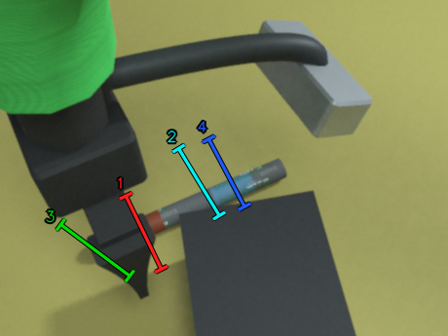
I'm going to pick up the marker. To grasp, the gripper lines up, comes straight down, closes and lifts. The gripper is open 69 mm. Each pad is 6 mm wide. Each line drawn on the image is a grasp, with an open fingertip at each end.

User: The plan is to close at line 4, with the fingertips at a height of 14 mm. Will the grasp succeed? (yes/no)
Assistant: no
